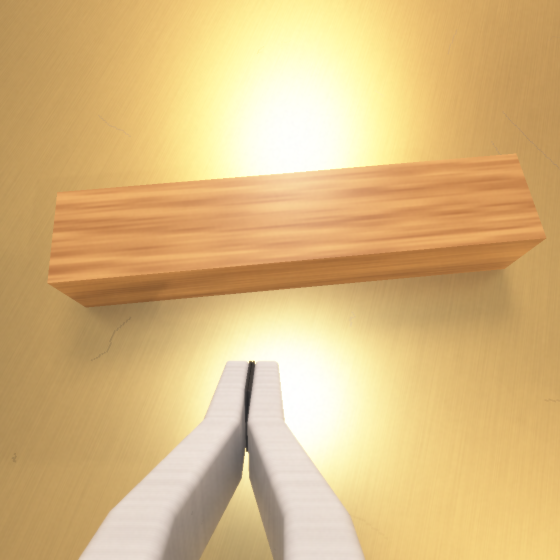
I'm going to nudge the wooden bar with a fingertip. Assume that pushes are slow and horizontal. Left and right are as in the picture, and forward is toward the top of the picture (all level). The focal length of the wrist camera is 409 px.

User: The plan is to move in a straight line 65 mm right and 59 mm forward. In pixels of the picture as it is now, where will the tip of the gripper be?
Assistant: (427, 230)

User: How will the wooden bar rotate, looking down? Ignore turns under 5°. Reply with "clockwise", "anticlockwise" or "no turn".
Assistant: anticlockwise

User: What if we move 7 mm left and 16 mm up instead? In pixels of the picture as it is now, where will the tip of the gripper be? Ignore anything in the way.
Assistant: (224, 383)
